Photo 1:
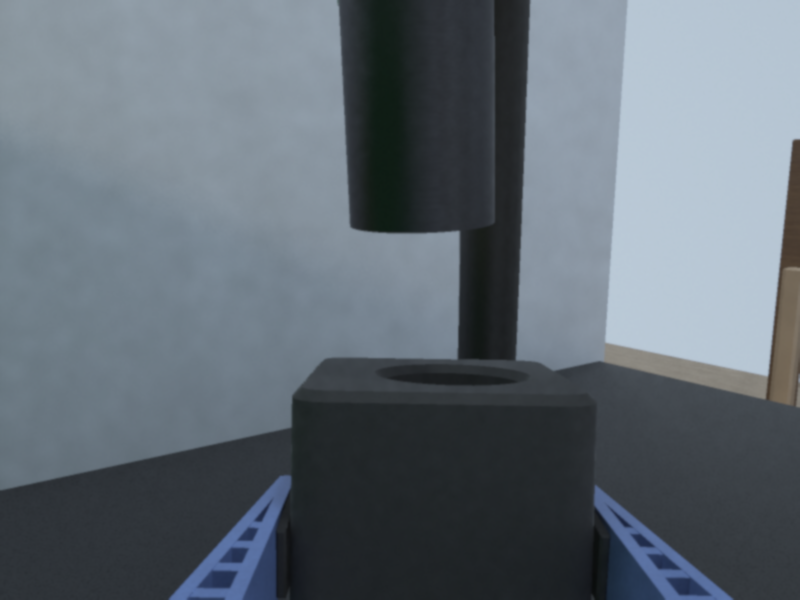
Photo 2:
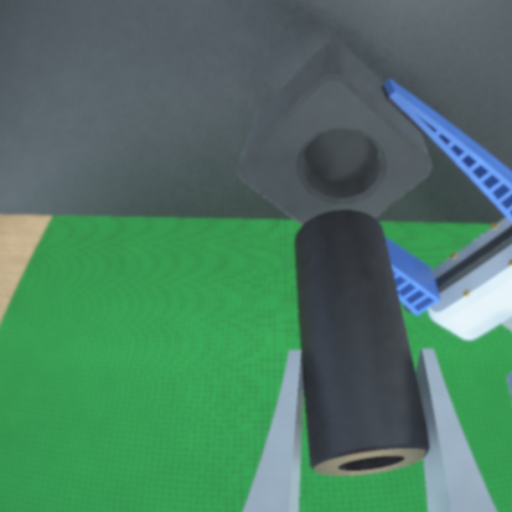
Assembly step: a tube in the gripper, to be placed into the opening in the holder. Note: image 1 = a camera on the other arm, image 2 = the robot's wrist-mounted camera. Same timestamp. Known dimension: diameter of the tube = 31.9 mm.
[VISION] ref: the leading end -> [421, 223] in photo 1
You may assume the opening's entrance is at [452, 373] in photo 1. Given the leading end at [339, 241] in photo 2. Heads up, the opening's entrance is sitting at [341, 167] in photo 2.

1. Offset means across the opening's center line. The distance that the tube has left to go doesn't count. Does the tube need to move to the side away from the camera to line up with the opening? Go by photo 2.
No
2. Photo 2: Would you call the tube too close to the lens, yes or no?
No
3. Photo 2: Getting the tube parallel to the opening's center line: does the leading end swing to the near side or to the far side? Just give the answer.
far side
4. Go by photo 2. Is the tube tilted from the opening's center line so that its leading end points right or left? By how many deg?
left, 5.9°
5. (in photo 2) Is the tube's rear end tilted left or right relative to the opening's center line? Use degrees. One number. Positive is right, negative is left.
5.9
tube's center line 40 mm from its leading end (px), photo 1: [416, 30]
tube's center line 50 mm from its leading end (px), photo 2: [358, 374]
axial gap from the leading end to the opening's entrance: 34.2 mm
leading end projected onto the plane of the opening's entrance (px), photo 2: [339, 188]
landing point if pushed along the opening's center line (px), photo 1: [418, 377]
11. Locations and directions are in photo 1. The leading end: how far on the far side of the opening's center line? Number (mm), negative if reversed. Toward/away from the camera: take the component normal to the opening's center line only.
-6.8
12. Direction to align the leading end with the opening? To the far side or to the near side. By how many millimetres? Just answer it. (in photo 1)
far side, 6.8 mm
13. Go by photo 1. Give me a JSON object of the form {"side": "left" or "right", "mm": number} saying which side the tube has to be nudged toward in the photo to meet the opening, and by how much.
{"side": "right", "mm": 7.6}
